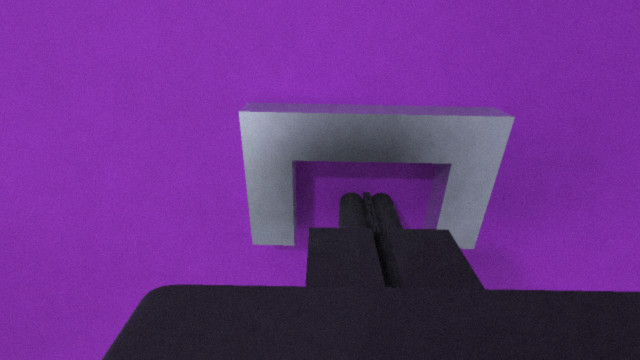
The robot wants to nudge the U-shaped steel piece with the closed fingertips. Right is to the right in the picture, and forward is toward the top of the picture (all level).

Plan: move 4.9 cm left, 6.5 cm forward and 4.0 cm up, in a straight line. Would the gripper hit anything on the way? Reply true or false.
false
